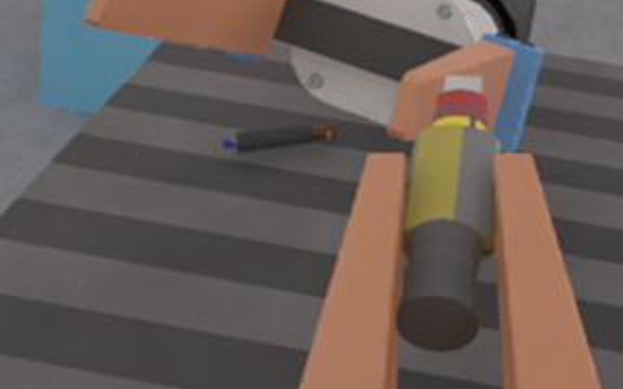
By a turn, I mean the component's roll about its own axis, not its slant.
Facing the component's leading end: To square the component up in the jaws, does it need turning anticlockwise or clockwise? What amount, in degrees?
0 deg
